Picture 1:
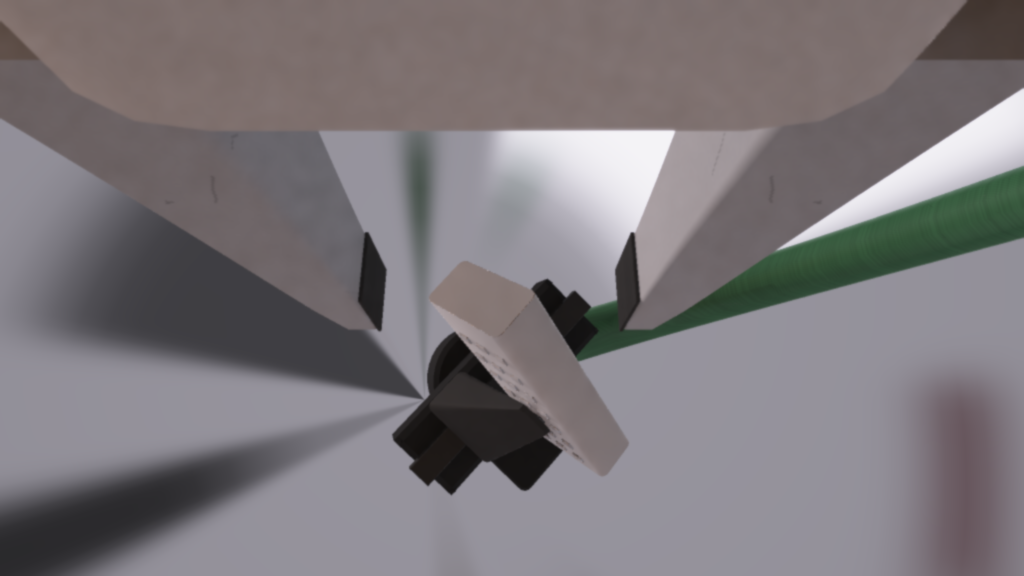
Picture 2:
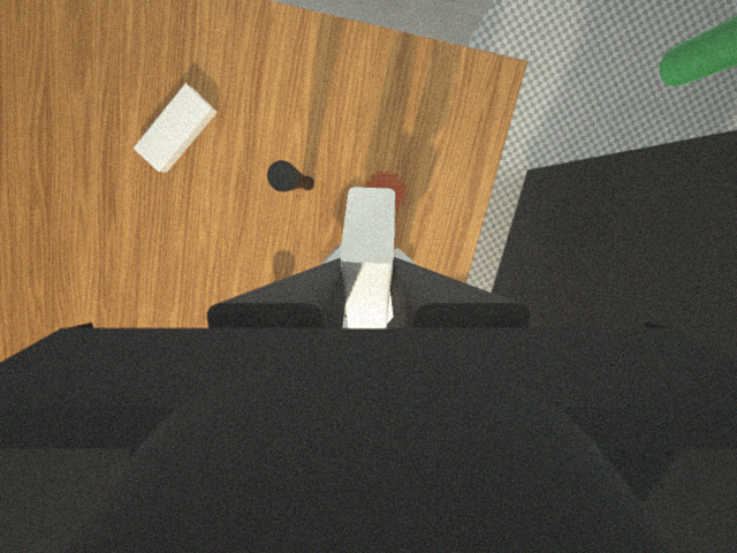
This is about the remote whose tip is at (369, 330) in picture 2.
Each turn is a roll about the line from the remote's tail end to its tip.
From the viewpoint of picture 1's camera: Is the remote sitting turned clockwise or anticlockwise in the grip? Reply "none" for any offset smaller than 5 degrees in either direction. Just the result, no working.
none

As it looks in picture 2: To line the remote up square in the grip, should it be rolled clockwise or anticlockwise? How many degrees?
4 degrees anticlockwise

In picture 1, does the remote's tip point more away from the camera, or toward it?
Toward
